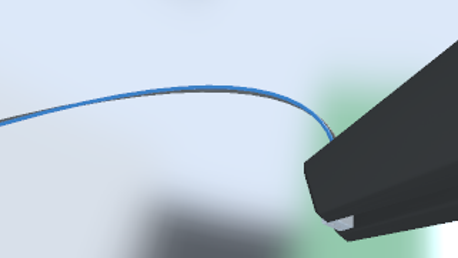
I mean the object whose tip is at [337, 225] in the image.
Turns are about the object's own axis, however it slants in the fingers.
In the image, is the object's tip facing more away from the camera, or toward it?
Toward
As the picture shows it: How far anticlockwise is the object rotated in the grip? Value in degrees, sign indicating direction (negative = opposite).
+21
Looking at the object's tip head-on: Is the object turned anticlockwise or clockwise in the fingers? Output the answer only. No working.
Anticlockwise
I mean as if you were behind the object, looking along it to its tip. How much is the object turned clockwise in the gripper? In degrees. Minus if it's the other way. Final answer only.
+21
